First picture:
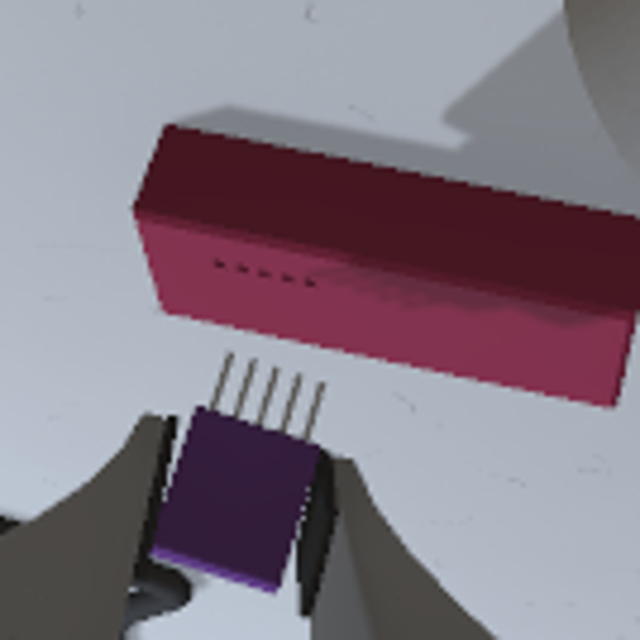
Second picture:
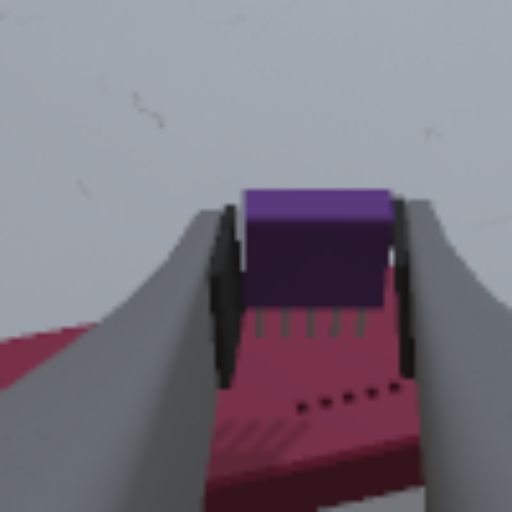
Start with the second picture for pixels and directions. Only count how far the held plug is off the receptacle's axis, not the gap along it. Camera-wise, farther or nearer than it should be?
Farther

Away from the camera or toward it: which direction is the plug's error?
Away from the camera.

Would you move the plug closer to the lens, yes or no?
Yes

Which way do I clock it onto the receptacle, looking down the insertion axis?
Counterclockwise

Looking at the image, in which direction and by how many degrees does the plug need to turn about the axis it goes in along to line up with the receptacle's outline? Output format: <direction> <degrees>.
counterclockwise 13

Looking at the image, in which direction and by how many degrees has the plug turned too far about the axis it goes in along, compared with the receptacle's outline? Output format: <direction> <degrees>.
clockwise 13

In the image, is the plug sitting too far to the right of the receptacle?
No

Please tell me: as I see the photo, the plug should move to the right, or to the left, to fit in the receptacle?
To the right

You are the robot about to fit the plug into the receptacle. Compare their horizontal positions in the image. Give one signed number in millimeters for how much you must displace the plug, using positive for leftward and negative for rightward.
-5 mm
